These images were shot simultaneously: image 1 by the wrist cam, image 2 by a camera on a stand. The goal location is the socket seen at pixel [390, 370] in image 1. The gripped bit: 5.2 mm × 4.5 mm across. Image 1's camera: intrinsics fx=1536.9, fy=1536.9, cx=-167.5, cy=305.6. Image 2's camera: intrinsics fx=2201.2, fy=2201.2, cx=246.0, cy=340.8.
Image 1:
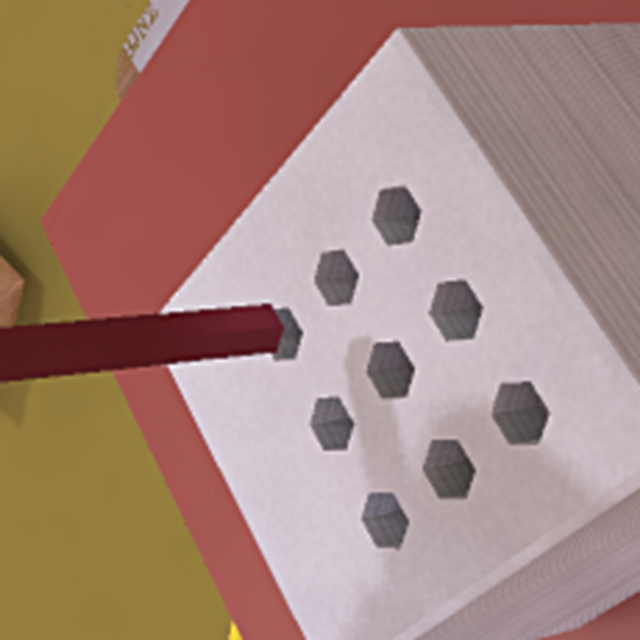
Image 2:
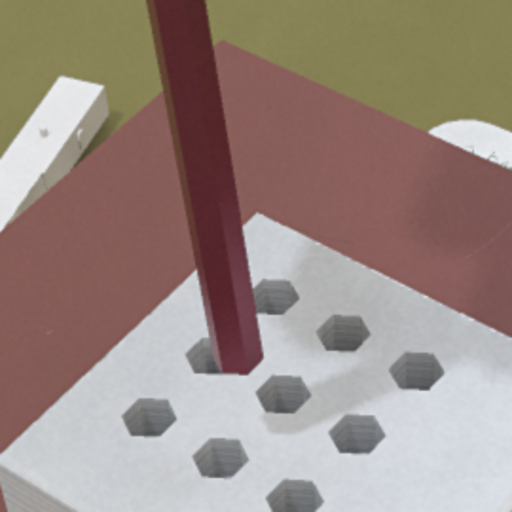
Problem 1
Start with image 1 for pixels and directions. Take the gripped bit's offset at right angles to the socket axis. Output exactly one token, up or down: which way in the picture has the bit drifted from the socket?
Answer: up
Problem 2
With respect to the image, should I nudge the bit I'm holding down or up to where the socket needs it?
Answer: down
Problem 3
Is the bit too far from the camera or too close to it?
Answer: Too far from the camera, by 3.0 mm.
